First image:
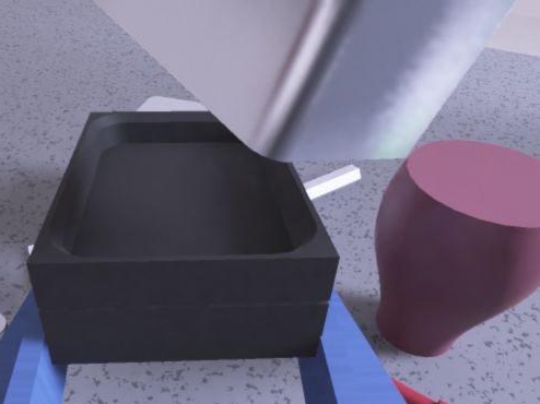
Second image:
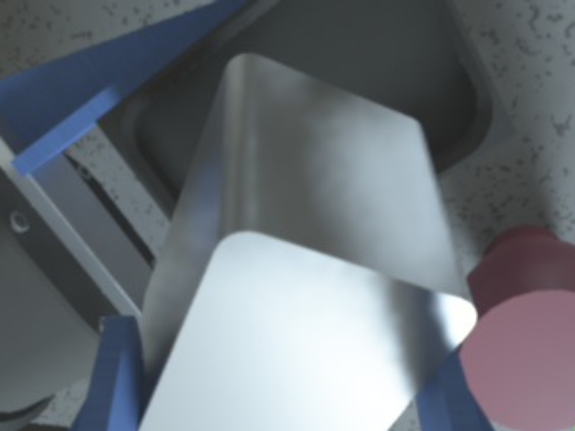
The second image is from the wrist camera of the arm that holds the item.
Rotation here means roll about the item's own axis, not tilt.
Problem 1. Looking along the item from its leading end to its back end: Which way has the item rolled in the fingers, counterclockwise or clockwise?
counterclockwise
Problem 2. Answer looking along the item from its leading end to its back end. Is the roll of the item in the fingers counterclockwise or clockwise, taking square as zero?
counterclockwise
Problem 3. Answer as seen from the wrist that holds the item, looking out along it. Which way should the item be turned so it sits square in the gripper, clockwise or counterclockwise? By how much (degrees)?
23° counterclockwise
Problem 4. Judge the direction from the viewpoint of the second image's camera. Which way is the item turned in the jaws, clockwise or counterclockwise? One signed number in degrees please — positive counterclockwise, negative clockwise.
-23
